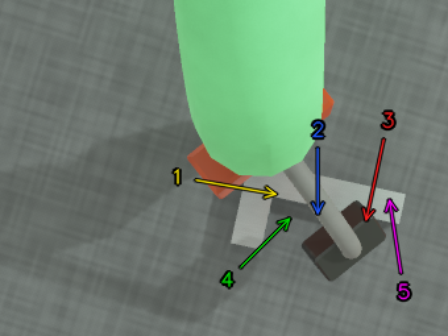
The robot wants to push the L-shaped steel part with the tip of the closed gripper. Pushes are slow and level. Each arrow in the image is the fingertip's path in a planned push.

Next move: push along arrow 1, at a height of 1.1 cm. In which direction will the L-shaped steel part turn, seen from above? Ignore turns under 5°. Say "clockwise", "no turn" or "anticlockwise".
no turn
